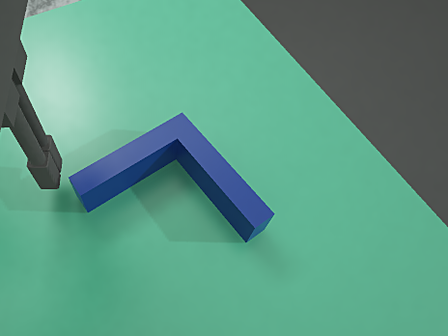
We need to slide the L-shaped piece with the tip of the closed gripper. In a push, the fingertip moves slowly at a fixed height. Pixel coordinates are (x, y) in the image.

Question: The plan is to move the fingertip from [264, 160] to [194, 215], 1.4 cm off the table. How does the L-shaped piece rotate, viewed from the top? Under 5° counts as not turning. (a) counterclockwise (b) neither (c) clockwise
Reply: c
